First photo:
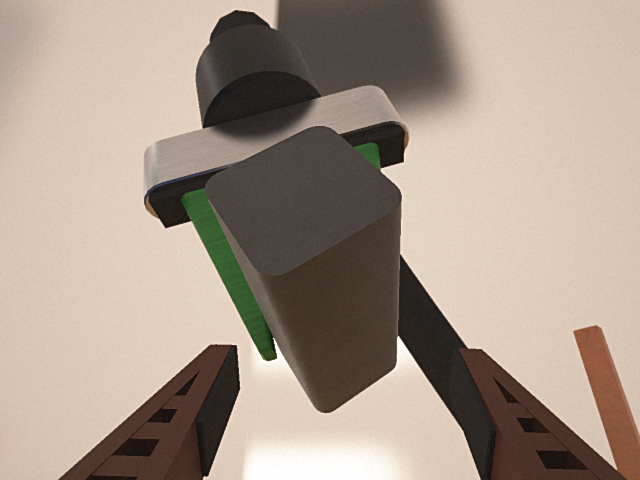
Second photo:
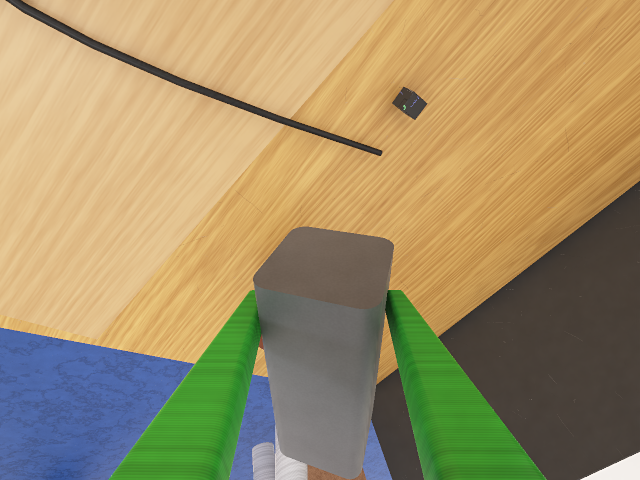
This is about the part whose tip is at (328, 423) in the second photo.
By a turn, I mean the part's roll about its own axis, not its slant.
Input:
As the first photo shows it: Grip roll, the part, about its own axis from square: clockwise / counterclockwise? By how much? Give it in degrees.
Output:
17° counterclockwise
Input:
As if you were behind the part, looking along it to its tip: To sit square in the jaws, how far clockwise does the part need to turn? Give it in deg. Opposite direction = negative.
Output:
-17
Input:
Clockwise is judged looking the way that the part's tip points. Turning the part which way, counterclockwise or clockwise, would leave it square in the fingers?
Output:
counterclockwise
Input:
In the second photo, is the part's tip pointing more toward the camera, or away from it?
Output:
away
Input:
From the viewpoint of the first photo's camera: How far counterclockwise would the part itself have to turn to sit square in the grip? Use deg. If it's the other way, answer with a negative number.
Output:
-17
